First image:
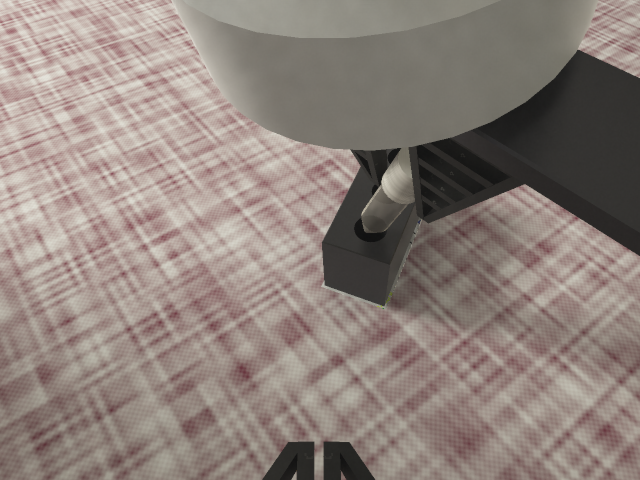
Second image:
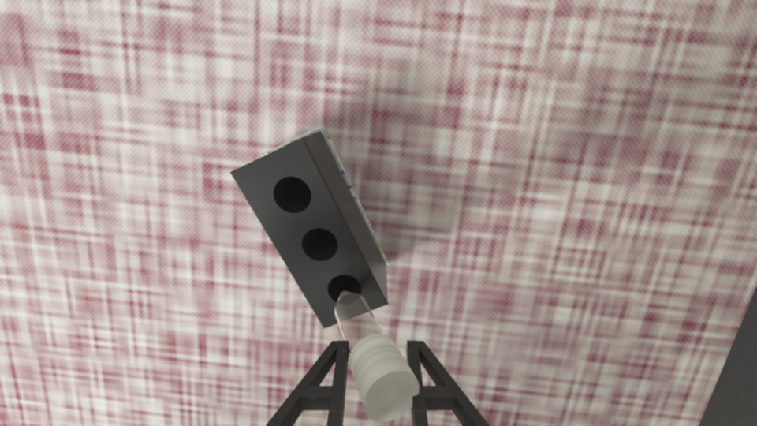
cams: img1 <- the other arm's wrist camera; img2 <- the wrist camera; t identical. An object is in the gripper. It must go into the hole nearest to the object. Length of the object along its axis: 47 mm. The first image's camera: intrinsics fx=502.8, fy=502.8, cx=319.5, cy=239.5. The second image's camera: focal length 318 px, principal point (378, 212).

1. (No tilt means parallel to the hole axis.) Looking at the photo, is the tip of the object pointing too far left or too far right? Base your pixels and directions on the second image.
It's pointing too far left.
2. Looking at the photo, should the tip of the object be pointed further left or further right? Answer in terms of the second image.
It should be pointed further right.
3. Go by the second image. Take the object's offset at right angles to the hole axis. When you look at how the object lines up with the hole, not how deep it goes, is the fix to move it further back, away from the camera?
No
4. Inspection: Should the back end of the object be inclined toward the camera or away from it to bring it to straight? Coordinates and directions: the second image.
The back end should be inclined 8° away from the camera.
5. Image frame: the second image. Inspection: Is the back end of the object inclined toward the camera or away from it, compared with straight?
The back end is inclined 8° toward the camera.
